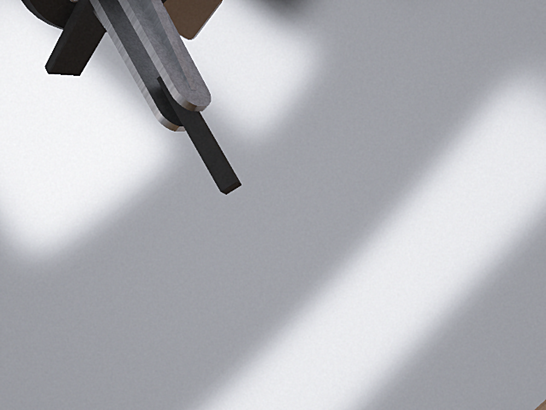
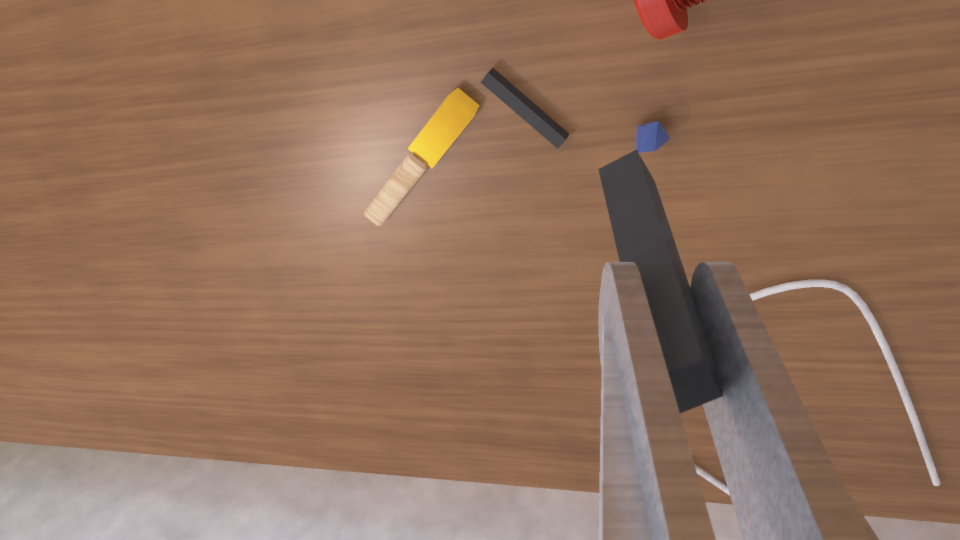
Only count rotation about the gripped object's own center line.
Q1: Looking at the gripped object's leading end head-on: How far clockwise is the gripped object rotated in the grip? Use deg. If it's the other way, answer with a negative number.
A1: 32
